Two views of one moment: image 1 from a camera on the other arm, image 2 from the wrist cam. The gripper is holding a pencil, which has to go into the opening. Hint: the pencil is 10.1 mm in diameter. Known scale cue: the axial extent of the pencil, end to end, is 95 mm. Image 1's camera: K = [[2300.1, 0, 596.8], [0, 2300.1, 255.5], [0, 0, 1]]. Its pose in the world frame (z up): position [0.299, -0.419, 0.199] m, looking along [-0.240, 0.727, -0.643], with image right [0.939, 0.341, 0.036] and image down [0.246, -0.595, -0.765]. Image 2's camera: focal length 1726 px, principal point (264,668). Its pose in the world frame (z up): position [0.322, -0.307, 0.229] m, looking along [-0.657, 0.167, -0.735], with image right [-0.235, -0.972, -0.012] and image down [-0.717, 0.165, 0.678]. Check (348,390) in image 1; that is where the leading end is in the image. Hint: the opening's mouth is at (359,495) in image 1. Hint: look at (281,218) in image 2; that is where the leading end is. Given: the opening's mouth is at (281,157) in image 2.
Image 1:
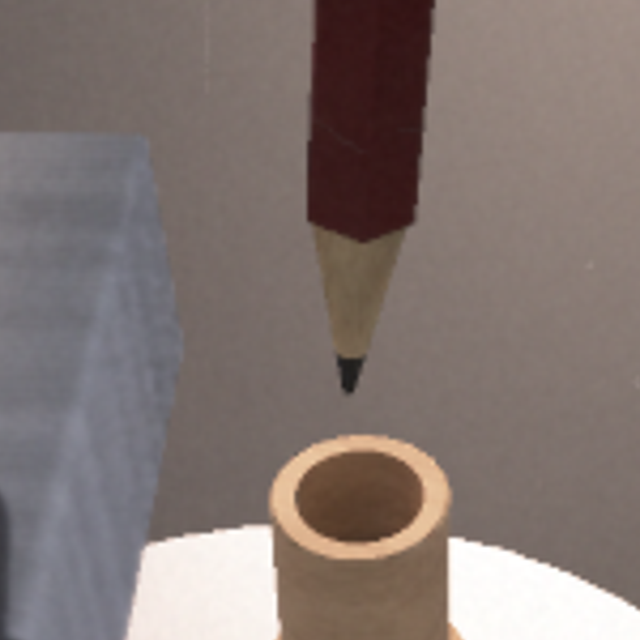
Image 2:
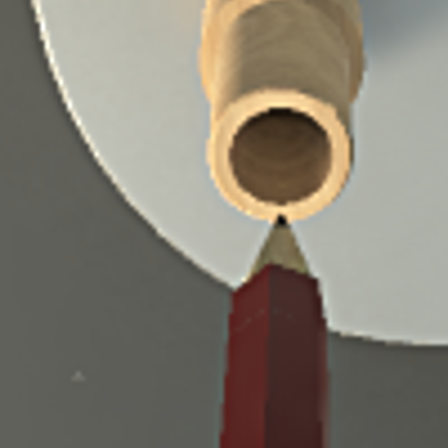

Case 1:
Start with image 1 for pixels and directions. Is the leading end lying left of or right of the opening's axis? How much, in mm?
0.6 mm left
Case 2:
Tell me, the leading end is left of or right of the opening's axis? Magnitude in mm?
0.6 mm left
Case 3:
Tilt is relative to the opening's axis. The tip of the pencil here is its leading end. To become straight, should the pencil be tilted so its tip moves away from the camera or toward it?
It should be tilted so its tip moves toward the camera.
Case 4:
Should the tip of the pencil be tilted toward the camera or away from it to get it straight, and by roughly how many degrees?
Toward the camera, 3°
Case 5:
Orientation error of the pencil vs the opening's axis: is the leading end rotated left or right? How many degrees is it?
4° left
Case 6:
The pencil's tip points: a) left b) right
a
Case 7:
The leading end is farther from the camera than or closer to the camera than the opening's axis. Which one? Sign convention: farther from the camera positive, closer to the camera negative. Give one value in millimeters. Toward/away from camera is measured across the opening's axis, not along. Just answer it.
+0.4
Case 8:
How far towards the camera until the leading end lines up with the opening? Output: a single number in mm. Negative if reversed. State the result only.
+0.4
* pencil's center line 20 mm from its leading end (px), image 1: (359,224)
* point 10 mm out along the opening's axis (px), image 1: (356,417)
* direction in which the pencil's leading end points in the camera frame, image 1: [-0.12, 0.73, 0.67]
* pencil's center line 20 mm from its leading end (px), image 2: (279,297)
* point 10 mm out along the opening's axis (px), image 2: (280,199)
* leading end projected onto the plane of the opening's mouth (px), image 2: (281,162)
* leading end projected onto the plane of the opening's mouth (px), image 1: (353,493)
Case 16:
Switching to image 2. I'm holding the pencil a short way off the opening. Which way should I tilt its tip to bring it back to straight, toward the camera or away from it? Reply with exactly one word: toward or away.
toward
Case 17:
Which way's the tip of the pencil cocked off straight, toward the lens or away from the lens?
Away
